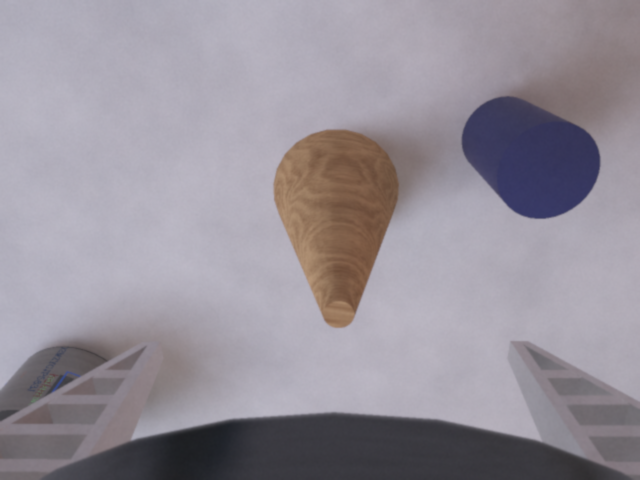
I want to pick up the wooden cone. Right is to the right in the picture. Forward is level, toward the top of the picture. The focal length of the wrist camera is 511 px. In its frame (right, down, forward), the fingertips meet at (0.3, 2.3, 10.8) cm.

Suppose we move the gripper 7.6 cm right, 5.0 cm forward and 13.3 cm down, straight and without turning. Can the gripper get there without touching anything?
Yes.
